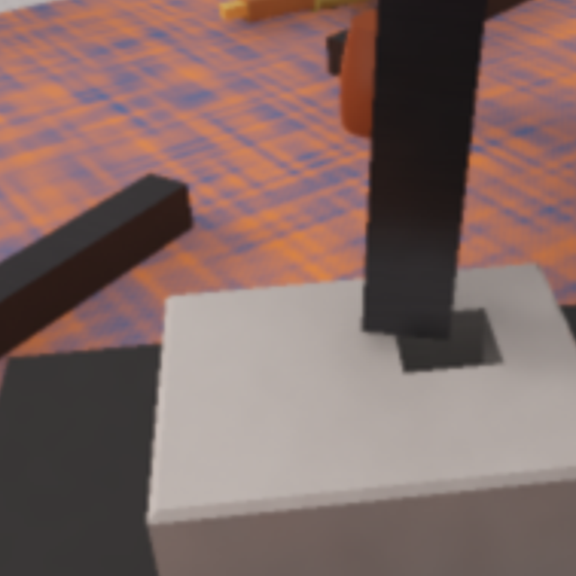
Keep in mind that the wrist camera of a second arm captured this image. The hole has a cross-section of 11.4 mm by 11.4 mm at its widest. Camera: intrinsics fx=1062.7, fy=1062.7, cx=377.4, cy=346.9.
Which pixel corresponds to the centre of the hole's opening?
x=445, y=339

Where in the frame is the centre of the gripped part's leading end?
x=408, y=310

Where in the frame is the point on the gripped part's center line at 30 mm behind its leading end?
x=428, y=65

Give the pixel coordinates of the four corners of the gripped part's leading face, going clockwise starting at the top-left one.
x=369, y=282, x=452, y=290, x=449, y=340, x=361, y=332

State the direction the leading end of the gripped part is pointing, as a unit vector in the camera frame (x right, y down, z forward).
[-0.05, 0.79, 0.61]

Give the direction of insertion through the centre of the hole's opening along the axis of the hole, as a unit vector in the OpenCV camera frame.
[0.03, 0.81, 0.58]

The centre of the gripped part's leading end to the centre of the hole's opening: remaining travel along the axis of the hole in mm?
2 mm

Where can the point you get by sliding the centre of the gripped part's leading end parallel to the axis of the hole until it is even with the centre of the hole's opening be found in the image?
x=408, y=324

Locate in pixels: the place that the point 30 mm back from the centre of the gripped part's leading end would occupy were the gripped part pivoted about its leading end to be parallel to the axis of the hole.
x=402, y=61

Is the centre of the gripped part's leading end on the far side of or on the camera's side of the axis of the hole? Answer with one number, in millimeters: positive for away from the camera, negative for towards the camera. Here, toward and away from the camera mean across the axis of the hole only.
3

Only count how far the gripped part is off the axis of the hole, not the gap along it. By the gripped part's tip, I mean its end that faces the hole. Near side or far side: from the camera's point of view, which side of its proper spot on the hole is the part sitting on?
Far side

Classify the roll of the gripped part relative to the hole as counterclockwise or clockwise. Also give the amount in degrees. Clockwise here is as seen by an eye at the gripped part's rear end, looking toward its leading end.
clockwise, 12°

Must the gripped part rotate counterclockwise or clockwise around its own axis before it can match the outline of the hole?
counterclockwise

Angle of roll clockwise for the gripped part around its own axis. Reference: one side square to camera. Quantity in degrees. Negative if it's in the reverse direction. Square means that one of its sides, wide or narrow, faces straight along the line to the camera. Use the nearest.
1

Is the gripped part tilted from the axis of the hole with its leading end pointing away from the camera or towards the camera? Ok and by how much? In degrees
away, 2°

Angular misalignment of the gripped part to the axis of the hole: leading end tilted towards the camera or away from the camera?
away

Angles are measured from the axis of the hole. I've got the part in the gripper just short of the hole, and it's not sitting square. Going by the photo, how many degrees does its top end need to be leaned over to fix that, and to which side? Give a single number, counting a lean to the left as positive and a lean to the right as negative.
5°

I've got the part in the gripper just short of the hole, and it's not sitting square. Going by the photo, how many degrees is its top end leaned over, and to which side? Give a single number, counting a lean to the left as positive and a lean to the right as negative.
-5°

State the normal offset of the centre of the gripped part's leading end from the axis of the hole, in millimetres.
5 mm
